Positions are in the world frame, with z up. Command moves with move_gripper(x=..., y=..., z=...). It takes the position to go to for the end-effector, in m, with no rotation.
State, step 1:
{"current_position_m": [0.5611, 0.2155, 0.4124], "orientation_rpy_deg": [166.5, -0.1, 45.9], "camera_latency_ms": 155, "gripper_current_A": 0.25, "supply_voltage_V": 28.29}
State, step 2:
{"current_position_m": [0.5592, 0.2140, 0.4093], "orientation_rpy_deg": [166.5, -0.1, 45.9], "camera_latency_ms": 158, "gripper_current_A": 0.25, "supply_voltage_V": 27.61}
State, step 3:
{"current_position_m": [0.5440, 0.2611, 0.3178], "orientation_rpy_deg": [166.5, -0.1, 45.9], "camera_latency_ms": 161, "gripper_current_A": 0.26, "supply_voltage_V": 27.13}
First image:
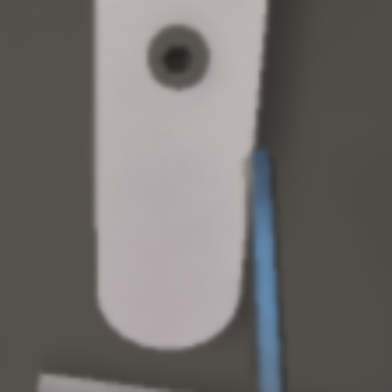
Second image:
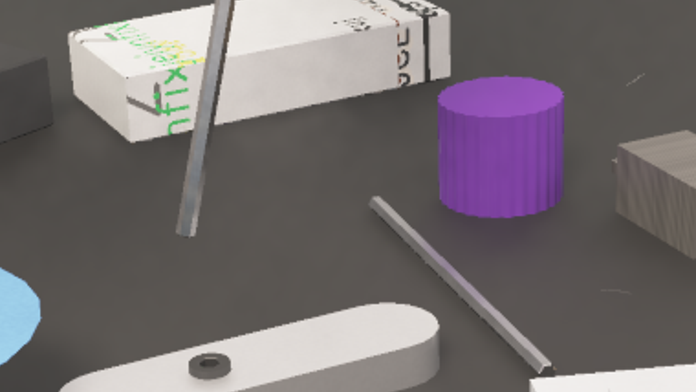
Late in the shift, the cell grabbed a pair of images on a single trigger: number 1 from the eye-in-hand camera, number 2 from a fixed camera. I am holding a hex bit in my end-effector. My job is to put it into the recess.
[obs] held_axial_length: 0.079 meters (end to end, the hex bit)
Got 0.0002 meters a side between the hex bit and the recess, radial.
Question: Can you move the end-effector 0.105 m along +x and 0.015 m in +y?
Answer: move_gripper(x=0.6490, y=0.2761, z=0.3178)
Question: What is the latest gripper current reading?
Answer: 0.26 A
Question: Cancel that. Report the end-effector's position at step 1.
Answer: [0.5611, 0.2155, 0.4124]
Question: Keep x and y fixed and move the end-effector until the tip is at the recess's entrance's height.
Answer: move_gripper(x=0.5440, y=0.2611, z=0.2992)
